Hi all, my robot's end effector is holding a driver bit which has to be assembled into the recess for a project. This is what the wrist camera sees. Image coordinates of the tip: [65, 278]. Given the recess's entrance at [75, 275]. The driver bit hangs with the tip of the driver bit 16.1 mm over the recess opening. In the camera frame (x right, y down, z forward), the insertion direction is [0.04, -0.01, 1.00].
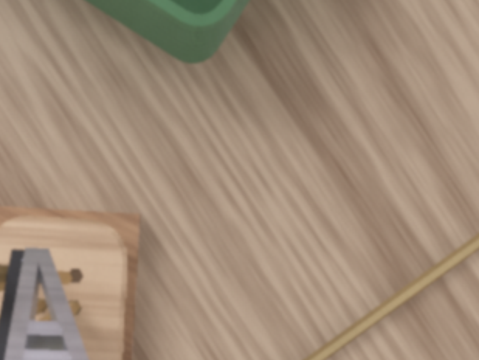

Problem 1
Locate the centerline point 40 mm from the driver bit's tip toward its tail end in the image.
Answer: [16, 274]
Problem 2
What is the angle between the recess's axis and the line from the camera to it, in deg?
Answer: 6 degrees
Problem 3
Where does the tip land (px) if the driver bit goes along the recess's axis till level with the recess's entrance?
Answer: [72, 275]
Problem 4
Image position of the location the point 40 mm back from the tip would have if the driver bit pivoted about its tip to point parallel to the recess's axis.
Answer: [36, 286]
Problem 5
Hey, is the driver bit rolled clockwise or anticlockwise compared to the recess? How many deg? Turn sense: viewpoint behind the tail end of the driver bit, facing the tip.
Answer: anticlockwise, 1 degree
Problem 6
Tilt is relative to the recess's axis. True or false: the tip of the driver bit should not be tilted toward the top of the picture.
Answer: False
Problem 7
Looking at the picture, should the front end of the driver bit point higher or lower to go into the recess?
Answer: higher
